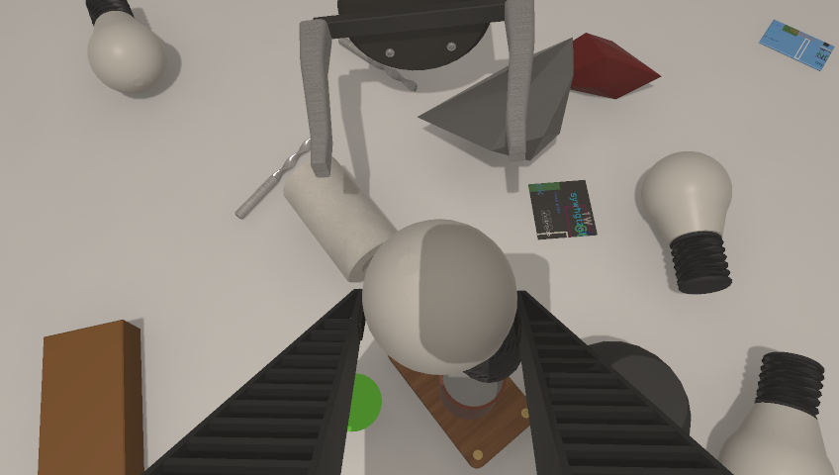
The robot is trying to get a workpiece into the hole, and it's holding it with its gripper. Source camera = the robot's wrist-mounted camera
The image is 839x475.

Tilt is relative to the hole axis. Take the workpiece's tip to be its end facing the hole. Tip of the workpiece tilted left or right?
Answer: Right
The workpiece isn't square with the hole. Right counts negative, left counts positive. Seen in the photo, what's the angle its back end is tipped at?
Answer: 21°
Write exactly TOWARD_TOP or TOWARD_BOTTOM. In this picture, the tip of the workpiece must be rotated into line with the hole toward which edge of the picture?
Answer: TOWARD_TOP
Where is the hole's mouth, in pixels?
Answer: [472, 375]
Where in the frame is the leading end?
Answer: [490, 349]
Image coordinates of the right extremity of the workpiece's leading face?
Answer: [521, 346]
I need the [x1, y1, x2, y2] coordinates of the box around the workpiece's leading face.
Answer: [460, 319, 521, 381]
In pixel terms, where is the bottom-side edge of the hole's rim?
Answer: [474, 406]
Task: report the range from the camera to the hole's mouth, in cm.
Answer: 26.1 cm
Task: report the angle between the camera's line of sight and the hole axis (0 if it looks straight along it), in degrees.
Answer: 11
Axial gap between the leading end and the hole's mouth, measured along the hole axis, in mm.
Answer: Can't tell exactly when looking along the axis: probably 28 to 55 mm. A look from the side would help.
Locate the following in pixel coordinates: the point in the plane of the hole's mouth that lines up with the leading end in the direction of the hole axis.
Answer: [481, 372]
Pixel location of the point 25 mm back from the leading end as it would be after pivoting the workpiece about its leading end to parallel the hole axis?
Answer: [497, 332]
